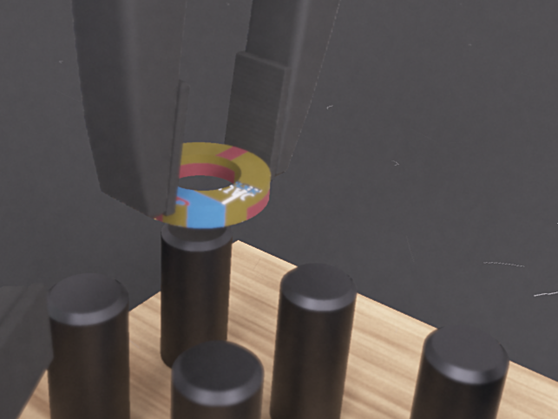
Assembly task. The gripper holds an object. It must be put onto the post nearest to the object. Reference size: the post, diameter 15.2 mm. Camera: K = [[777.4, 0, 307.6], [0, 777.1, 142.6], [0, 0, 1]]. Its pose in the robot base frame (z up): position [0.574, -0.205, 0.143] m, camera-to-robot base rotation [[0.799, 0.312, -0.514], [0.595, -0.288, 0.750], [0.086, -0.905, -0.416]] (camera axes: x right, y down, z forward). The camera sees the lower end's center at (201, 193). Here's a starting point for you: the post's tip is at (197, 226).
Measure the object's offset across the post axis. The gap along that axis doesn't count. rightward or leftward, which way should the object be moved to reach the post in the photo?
leftward

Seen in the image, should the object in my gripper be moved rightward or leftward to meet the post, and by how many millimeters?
Leftward, 1 mm
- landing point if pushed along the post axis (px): (200, 224)

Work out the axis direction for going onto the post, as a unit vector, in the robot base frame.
[0.00, 0.00, -1.00]

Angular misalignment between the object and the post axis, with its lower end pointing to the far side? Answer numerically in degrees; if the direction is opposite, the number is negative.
0.3

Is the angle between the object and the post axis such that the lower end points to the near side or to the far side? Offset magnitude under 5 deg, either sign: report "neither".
neither
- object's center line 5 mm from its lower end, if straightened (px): (202, 172)

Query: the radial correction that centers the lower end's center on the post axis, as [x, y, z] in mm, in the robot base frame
[0.0, -0.9, 0.0]

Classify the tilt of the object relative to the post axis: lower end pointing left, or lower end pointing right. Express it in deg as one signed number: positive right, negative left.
0.3
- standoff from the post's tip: 8 mm
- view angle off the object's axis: 61.0 deg
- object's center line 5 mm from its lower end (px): (201, 172)
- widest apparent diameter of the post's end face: 59 px
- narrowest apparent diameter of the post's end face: 30 px
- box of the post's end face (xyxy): [167, 211, 226, 242]
